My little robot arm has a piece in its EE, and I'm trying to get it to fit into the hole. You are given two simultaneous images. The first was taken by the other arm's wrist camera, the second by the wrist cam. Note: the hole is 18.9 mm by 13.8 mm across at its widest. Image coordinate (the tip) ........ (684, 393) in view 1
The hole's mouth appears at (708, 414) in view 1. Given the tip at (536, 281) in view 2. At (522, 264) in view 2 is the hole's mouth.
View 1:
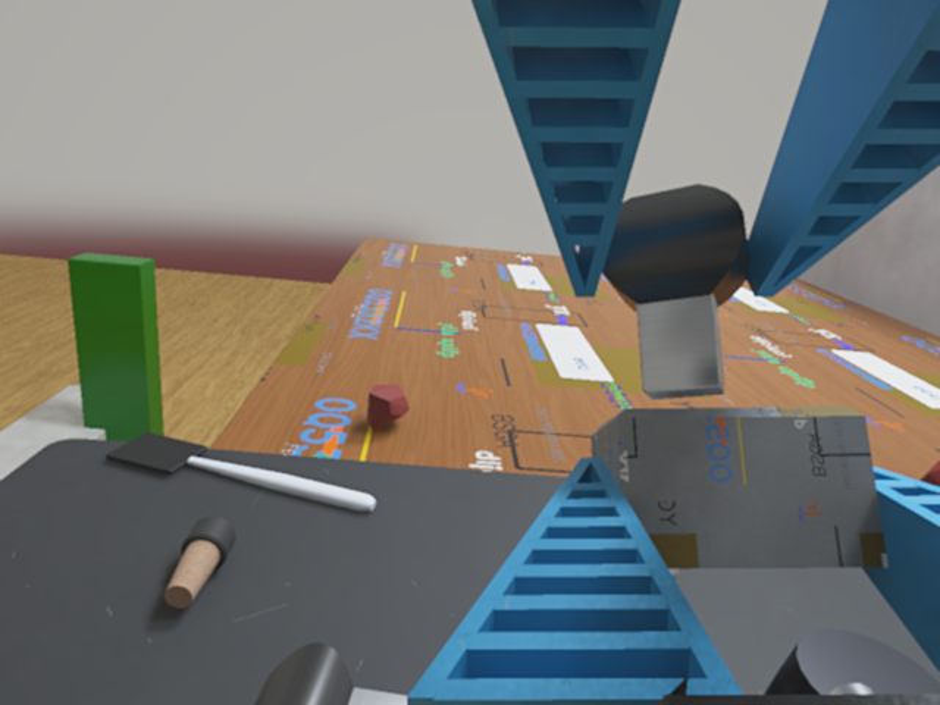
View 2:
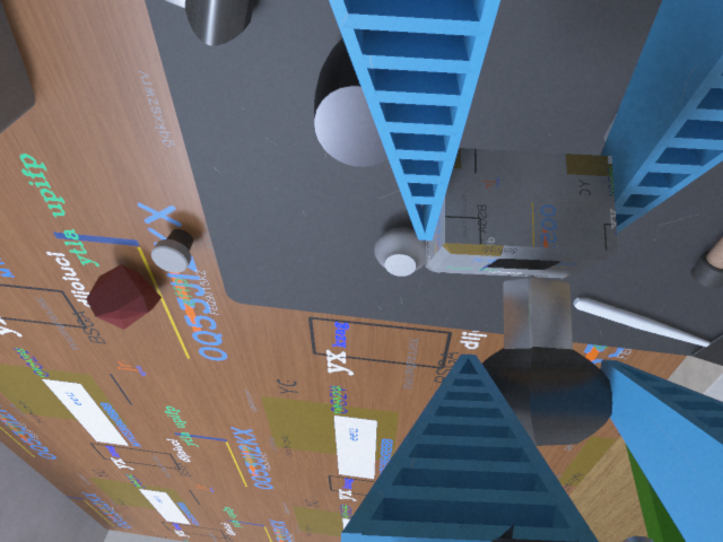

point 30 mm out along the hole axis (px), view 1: (696, 284)
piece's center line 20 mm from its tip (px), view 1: (677, 307)
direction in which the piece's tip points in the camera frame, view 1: [0.01, 0.97, -0.23]
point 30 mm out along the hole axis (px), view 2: (525, 365)
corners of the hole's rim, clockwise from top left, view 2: (485, 267), (498, 258), (563, 261), (544, 270)
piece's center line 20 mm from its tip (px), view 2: (538, 348)
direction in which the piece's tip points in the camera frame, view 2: [0.04, -0.98, 0.19]
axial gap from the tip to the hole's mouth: 4.8 mm
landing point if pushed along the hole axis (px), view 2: (535, 265)
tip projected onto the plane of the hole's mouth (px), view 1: (686, 415)

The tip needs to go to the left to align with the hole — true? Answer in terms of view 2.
yes

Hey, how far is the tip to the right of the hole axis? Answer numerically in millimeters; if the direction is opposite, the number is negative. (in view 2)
3.7

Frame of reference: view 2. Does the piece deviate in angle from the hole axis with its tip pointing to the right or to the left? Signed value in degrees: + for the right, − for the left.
0

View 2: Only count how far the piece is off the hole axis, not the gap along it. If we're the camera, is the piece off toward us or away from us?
away from us

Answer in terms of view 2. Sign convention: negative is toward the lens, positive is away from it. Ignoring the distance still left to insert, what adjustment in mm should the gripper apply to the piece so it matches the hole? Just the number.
-2.7

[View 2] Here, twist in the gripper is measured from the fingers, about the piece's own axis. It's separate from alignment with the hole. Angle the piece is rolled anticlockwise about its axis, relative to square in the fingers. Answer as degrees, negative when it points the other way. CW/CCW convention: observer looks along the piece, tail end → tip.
-27

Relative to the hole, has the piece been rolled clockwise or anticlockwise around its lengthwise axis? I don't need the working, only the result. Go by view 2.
clockwise
